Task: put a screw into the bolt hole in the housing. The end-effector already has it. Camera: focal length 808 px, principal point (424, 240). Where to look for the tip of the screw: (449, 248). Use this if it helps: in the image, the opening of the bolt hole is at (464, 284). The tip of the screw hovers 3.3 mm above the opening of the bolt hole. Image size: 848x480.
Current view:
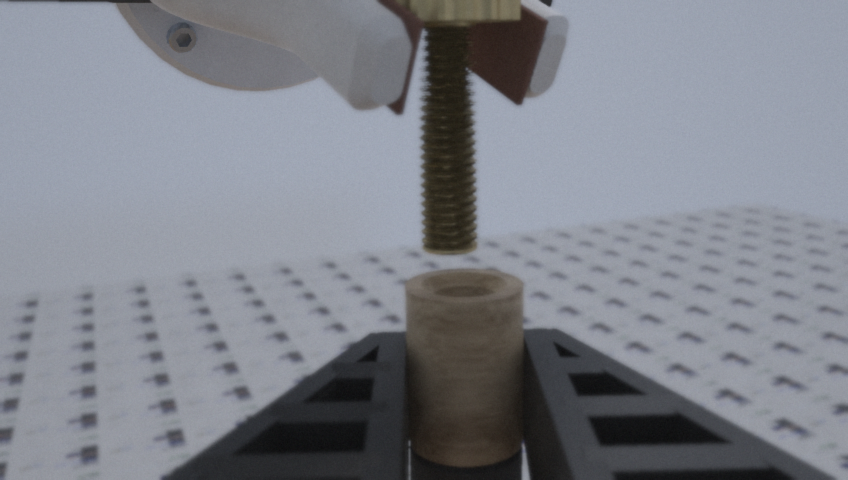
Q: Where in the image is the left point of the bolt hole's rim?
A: (432, 284)

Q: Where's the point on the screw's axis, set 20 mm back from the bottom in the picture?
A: (447, 101)

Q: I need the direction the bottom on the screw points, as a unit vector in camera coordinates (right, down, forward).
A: [0.02, 0.97, 0.23]

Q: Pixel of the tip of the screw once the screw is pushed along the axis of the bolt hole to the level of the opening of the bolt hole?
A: (450, 272)

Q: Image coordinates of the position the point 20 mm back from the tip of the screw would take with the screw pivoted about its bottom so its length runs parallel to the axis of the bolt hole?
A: (447, 101)

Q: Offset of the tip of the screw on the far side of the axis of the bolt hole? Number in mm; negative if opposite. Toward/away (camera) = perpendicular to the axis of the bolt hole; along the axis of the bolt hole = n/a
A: 5.8

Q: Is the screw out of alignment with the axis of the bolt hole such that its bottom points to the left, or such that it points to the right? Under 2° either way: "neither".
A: neither

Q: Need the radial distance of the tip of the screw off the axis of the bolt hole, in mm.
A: 6.1
